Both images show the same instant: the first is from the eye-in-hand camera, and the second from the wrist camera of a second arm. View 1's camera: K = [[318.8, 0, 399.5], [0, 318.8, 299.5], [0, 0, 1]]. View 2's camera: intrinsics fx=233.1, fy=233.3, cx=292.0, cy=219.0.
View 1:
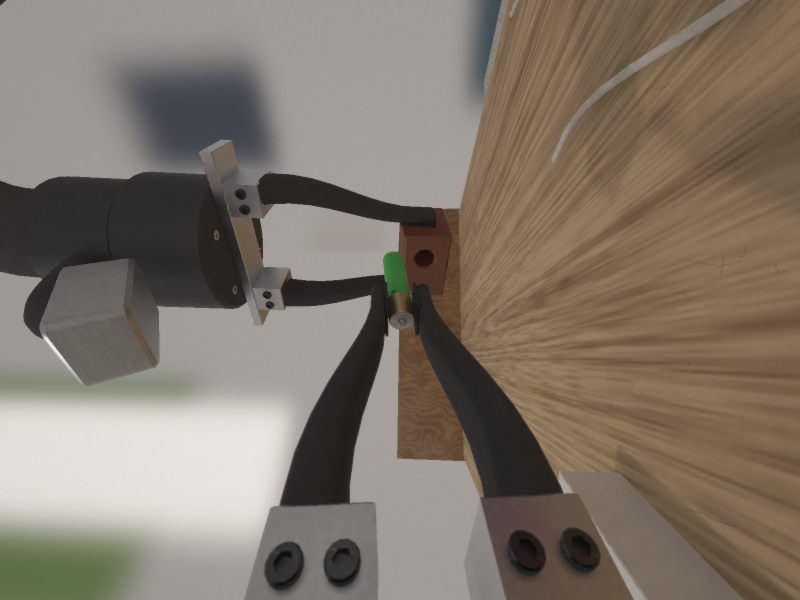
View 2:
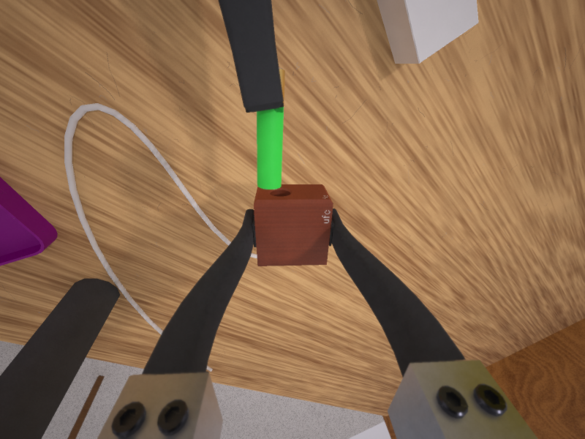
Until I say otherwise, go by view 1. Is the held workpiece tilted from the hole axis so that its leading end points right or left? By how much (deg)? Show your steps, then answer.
Leading end at [393, 259]
30 mm back along its center line: [398, 298]
If it were straight, that would be at [394, 296]
The difference has a component of 3.4 px right
At about 2.3 px/mm, that's 3.4 / 2.3 = 1.5 mm
Its back end leans asin(1.5 / 30) = 3° that way, so its leading end points left
Answer: 3° left

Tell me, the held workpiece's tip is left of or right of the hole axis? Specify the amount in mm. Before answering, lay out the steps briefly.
Leading end at [393, 259], hole at [424, 259]
Gap along the axis ≈ 9.3 mm
Pushed straight in, it lands at [392, 250]
Its miss has a component of 30.7 px left
Scale that way ≈ 1.87 px/mm
Offset = 30.7 / 1.87 = 16.4 mm
Answer: 16.4 mm left

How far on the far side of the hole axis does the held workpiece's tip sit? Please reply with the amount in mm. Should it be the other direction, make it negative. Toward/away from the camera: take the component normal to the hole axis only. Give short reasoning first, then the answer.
View 1: leading end at [393, 259], hole at [424, 259]
View 2: leading end at [269, 186], hole at [280, 191]
Let g be the gap along the axis, d the offset away from view 1's camera, and s the offset to the right in view 1
s ≈ -16.4 mm
In view 1 it looks -3.0 mm out along the axis: 0.53 g + 0.84 d + 0.07 s = -3.0
In view 2 it looks 2.4 mm out along the axis: 0.93 g + 0.06 d + 0.35 s = 2.4
Solving: g = 9.3 mm, d = -8.1 mm
Answer: -8.1

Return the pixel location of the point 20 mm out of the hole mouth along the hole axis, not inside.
[428, 280]

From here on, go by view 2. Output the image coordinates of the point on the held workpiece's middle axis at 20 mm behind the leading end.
[269, 138]

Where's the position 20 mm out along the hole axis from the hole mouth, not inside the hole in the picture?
[280, 153]

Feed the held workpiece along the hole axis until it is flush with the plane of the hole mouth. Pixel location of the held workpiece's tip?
[269, 205]

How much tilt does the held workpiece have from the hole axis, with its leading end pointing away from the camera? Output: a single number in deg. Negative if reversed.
-3

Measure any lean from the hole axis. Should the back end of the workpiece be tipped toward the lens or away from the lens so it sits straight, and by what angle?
Toward the lens, 3°
